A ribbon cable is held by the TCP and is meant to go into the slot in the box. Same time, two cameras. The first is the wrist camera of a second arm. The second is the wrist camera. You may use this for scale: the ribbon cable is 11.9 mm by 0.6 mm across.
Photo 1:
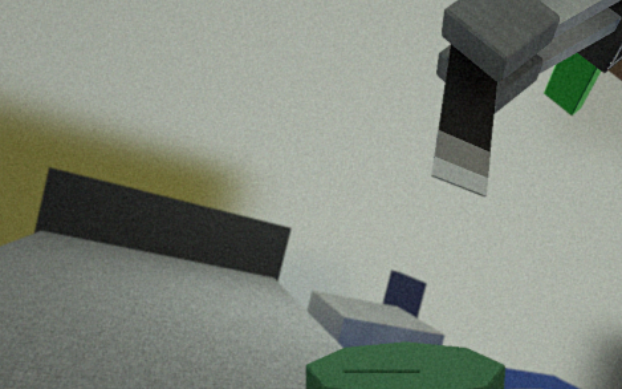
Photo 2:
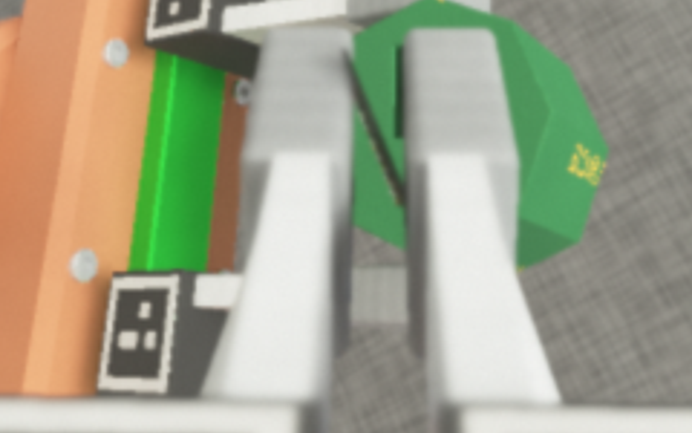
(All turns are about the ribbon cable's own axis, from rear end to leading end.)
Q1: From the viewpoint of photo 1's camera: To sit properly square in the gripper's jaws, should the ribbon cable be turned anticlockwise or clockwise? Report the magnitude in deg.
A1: anticlockwise, 24°
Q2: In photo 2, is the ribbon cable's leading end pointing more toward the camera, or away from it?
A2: away
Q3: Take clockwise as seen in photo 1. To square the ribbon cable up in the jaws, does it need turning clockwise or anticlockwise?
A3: anticlockwise
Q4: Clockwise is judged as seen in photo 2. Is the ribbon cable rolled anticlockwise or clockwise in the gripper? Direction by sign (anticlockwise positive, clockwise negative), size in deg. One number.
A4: 24
